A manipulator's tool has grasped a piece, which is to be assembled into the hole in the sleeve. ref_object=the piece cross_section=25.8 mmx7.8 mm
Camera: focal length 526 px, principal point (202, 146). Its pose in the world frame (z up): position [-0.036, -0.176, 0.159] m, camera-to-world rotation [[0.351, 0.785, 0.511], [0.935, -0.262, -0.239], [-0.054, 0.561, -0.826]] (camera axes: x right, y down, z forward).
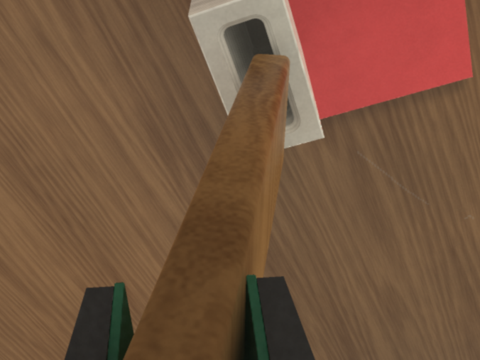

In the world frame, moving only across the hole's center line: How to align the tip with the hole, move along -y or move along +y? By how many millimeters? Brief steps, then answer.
Move right ≈ -1.1 mm, along [0.21, 0.98, 0.00]
Move to the far side ≈ -6.3 mm, along [0.98, -0.21, 0.00]
y: -1.1 × 0.98 + -6.3 × -0.21 = 0.2 mm
Final answer: 0.2 mm +y
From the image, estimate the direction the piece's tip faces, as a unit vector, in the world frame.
[0.16, 0.11, -0.98]
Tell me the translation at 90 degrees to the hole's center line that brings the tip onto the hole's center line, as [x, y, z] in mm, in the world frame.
[-6.4, 0.3, 0.0]
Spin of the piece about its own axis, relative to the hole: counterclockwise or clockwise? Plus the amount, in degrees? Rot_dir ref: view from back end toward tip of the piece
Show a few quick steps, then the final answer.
Across its tip, its midline runs from (254, 110) to (283, 112)
Matched to the hole, that would run from (254, 114) to (282, 108)
So it's rolled about 19° clockwise
Final answer: 19° clockwise
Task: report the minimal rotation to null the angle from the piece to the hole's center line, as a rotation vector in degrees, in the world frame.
[-7, 9, 0]
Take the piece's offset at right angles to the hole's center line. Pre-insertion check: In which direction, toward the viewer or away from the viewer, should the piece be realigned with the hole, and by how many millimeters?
Toward the viewer, 6.3 mm
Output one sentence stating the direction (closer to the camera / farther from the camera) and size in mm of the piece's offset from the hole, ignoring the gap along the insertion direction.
The piece is 6.3 mm farther from the camera.
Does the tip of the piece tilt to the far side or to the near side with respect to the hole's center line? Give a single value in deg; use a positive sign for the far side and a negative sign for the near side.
8
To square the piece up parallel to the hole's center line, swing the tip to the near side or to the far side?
Near side
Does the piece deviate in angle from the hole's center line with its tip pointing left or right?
Right
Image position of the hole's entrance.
(260, 81)
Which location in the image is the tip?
(268, 111)
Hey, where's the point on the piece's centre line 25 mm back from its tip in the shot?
(253, 168)
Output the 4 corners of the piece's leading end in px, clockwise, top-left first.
(256, 56), (287, 57), (280, 162), (252, 159)
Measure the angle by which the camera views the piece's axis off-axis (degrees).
24
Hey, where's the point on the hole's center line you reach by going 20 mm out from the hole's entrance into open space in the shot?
(264, 132)
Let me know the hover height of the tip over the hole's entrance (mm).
2.0
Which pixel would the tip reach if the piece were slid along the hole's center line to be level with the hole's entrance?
(268, 106)
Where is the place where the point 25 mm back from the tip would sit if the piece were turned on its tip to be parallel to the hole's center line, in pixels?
(275, 182)
